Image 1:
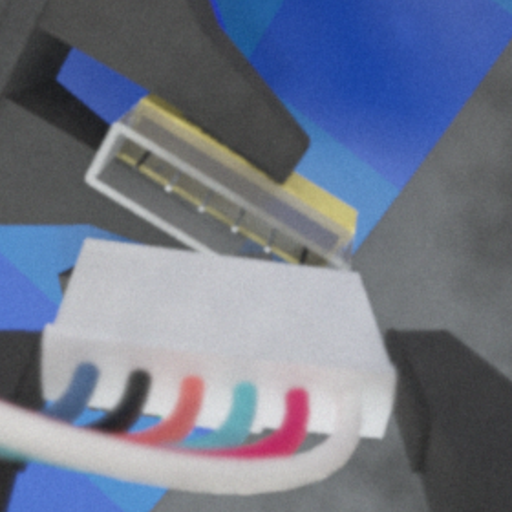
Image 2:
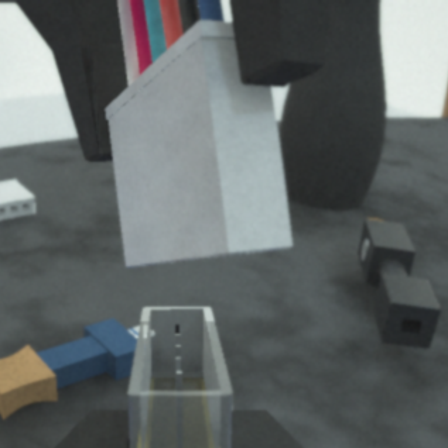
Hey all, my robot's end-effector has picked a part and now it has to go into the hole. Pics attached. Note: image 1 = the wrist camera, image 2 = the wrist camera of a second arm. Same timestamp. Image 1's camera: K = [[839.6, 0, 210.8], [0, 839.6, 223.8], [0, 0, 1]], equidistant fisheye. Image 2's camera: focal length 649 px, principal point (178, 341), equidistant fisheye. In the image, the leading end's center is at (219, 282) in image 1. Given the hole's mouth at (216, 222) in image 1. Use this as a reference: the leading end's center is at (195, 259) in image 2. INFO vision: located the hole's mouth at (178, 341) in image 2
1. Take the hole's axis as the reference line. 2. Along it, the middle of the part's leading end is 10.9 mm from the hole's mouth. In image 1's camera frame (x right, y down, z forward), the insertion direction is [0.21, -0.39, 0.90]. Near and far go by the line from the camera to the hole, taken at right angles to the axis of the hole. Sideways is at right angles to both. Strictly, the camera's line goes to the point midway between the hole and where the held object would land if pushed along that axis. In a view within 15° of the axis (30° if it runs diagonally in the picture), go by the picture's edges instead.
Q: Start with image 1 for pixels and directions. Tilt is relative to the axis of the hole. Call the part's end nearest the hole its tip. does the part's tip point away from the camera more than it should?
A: yes
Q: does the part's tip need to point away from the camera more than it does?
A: no
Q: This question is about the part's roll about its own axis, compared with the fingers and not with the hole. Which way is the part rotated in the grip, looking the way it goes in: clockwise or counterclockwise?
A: clockwise
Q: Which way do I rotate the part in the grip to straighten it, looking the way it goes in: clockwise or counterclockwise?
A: counterclockwise
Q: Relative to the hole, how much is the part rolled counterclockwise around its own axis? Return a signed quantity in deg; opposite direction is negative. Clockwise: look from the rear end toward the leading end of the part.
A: 22
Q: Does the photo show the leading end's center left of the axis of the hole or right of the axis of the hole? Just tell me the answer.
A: right
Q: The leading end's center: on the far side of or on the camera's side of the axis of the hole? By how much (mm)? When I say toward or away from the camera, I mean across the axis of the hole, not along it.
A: 3.0 mm to the far side
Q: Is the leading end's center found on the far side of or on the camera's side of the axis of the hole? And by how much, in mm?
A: 3.0 mm to the far side
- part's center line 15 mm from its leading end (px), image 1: (219, 333)
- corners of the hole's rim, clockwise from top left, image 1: (119, 131), (340, 268), (309, 310), (94, 178)
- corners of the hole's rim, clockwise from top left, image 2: (150, 308), (203, 308), (220, 390), (139, 391)
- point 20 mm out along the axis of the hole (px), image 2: (178, 198)
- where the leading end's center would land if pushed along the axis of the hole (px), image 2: (194, 332)
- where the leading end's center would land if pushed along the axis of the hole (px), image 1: (233, 250)
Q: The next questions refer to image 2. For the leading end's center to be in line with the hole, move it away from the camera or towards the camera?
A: towards
